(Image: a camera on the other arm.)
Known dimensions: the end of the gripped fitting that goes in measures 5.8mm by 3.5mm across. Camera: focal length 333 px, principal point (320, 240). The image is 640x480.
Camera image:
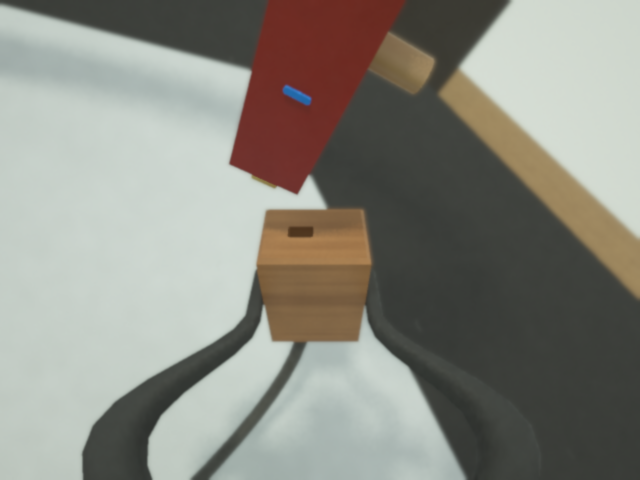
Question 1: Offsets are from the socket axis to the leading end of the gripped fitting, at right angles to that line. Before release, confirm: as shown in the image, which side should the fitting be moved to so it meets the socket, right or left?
Right
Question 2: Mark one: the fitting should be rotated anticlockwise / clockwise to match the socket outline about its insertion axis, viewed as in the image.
anticlockwise
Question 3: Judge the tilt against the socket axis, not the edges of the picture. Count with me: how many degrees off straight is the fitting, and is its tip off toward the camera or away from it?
17 degrees, away from the camera.
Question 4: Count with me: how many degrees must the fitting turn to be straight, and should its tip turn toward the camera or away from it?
17 degrees, toward the camera.
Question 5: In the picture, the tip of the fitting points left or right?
left
